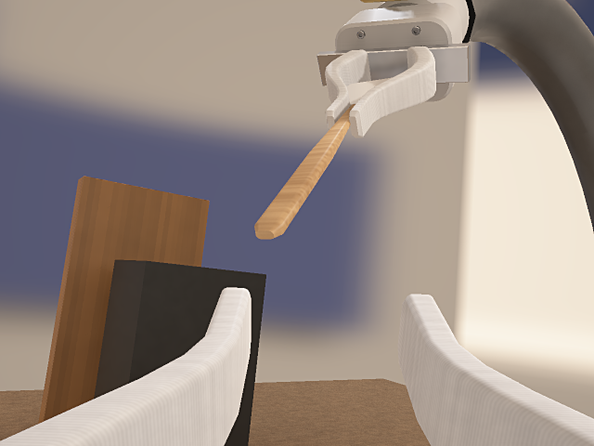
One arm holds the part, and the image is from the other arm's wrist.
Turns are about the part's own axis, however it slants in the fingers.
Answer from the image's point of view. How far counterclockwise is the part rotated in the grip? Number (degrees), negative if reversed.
5

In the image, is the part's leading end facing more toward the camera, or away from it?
Toward
